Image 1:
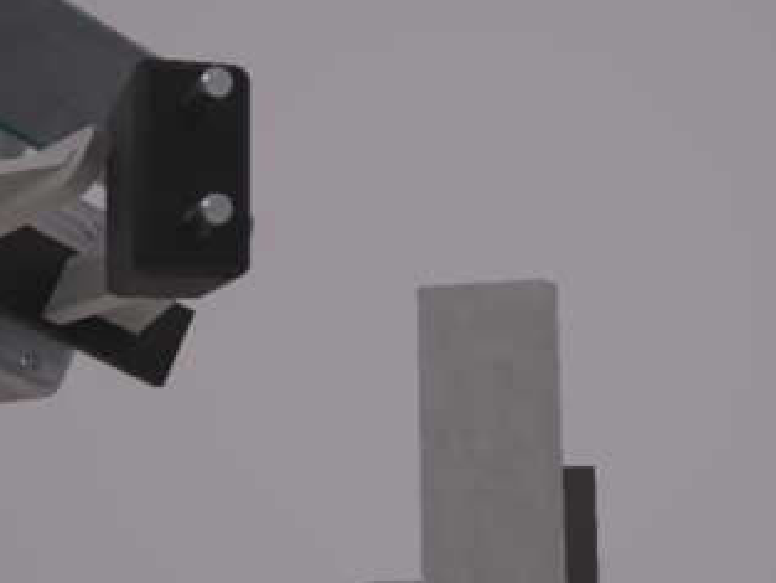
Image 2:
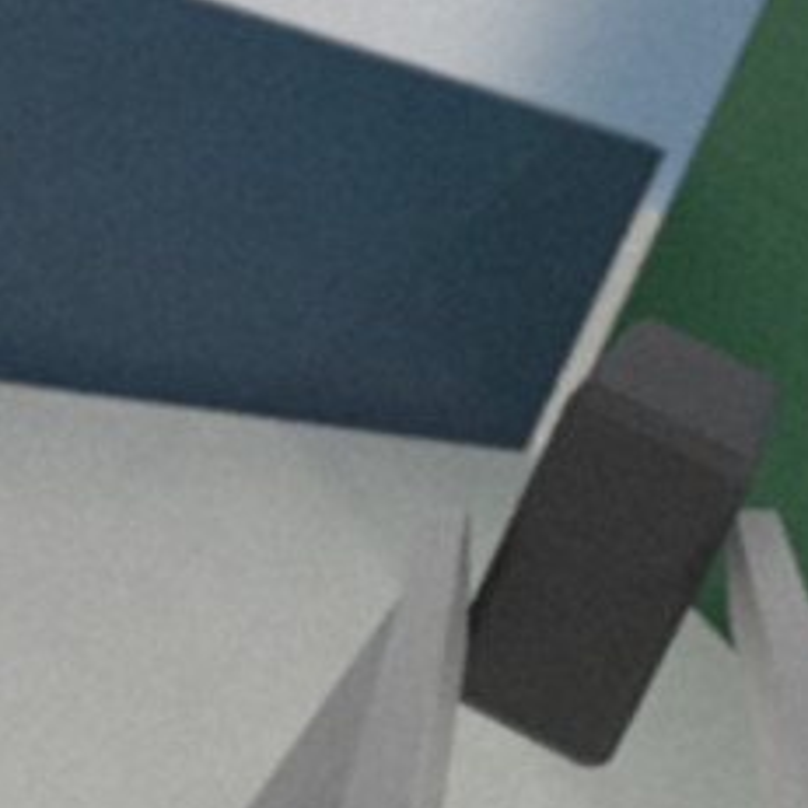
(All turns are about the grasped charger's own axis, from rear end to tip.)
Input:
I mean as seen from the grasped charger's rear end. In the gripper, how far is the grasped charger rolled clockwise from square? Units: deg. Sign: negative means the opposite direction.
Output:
+24.7
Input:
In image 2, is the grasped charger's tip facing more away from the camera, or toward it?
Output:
away
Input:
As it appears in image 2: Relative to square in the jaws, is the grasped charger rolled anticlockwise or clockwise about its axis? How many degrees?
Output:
clockwise, 24.7 degrees
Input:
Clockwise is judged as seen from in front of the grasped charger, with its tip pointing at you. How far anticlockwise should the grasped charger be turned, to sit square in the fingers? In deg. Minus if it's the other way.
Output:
-24.7
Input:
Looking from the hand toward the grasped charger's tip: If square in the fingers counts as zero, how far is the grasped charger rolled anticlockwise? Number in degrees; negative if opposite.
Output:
-24.7
